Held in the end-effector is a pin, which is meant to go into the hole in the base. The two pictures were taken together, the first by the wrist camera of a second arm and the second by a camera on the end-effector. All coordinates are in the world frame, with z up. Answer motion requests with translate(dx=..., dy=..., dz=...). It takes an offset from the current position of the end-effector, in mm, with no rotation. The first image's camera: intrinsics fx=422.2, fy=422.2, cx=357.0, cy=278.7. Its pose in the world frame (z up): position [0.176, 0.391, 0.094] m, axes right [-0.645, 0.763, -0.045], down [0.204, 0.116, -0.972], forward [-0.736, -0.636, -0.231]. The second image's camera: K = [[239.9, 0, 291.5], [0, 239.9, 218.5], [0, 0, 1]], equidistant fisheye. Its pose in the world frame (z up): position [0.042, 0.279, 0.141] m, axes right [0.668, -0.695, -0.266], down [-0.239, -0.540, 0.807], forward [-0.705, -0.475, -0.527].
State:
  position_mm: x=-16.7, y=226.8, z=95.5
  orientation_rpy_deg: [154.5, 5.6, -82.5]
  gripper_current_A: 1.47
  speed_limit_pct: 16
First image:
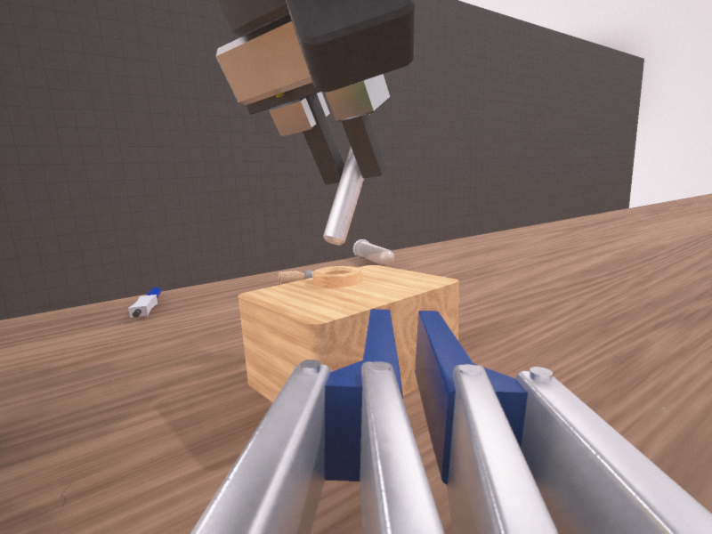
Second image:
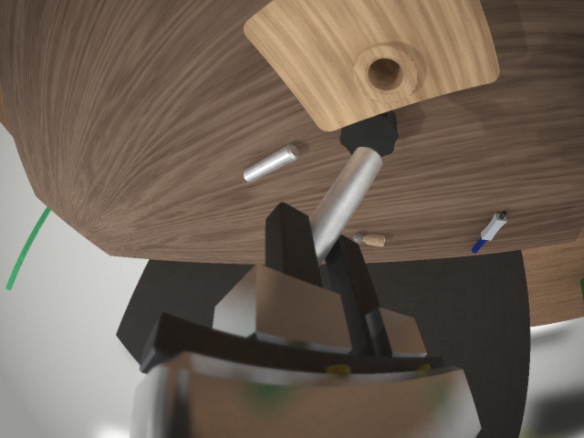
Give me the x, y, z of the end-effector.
x=-16.7, y=226.8, z=95.5

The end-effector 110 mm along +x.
translate(dx=110.0, dy=0.0, dz=0.0)
